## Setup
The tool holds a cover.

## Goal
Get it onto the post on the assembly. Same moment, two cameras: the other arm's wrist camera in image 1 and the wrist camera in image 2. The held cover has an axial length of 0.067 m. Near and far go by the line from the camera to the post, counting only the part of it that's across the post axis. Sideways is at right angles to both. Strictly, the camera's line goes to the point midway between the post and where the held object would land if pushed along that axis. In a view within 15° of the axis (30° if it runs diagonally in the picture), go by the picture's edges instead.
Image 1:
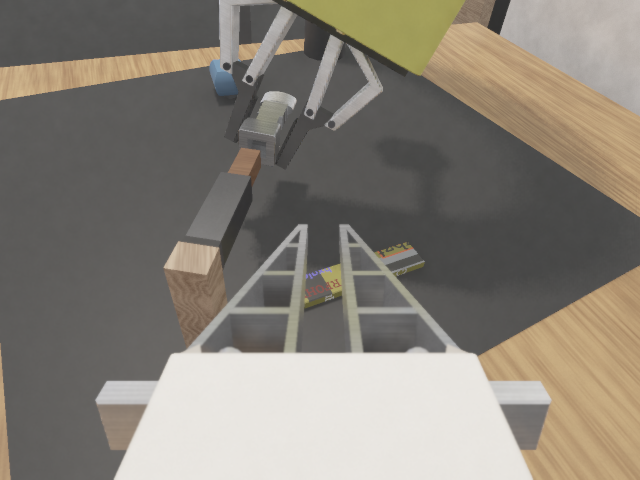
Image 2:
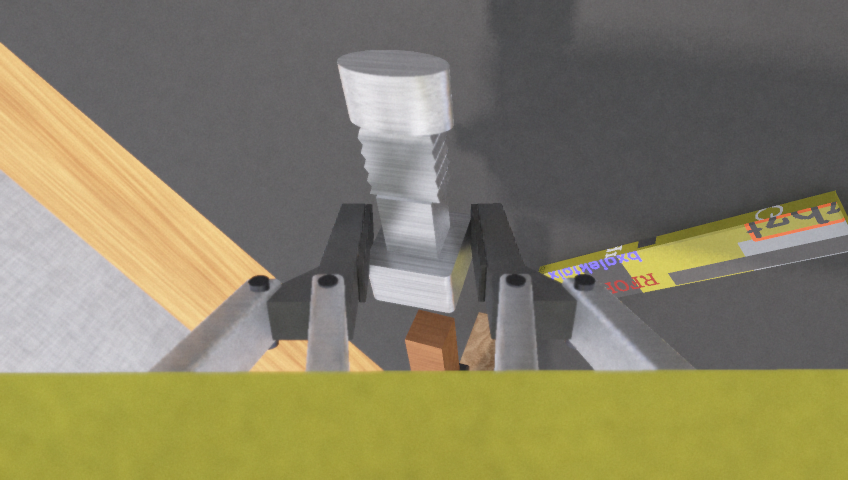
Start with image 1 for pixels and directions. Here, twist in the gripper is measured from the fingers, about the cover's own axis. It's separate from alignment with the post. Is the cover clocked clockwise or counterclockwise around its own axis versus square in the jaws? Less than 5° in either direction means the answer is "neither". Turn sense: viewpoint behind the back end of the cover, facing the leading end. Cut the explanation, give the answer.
Clockwise

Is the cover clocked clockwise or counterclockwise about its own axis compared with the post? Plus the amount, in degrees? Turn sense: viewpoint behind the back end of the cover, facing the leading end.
4° counterclockwise

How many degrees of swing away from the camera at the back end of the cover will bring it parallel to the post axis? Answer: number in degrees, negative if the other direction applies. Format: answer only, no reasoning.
+1

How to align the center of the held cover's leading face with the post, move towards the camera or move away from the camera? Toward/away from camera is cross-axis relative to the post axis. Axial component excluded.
Towards

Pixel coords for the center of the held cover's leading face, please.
[256, 148]

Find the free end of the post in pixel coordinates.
[251, 157]

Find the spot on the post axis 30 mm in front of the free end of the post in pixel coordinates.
[263, 131]

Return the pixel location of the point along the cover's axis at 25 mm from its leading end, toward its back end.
[266, 128]

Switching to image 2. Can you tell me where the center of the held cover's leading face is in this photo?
[424, 274]

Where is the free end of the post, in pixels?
[429, 328]

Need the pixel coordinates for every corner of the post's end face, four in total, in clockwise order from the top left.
[418, 309], [454, 317], [441, 348], [404, 339]

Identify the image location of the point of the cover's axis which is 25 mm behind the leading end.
[414, 211]

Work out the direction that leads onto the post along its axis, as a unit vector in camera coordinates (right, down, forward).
[0.10, 0.69, 0.71]

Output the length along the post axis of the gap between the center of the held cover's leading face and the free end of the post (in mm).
17.8

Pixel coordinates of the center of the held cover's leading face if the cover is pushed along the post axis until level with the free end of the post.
[430, 313]

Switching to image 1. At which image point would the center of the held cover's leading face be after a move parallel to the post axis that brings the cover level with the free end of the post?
[248, 164]

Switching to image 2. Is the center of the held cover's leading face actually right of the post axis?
Yes
